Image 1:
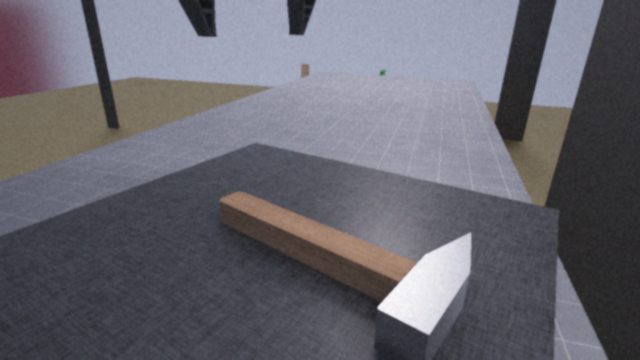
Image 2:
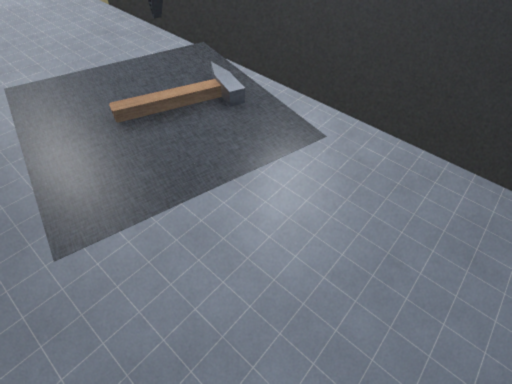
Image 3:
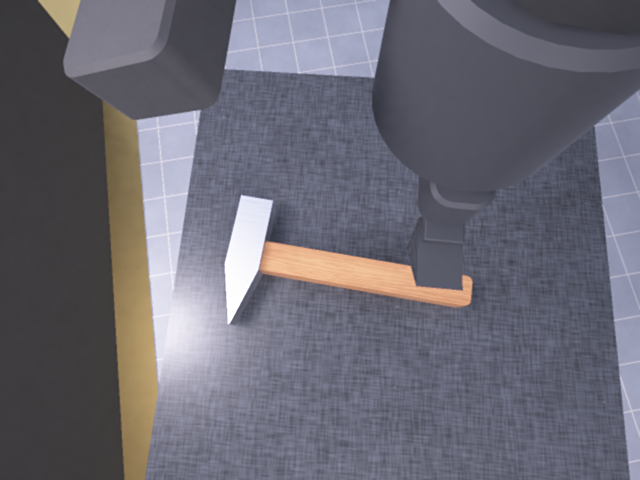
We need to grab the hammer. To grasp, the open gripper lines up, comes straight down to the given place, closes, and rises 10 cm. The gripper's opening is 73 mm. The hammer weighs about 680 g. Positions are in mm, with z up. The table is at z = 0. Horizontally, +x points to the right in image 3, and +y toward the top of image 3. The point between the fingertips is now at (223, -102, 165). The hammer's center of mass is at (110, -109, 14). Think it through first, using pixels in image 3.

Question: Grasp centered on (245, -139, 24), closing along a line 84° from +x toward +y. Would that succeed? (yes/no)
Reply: Open fingertips: (406, 324) and (410, 243)
Their height above the table: 24 mm
Way in: clear.
Between the pads: nothing. They close 2 mm short of it.
Answer: no
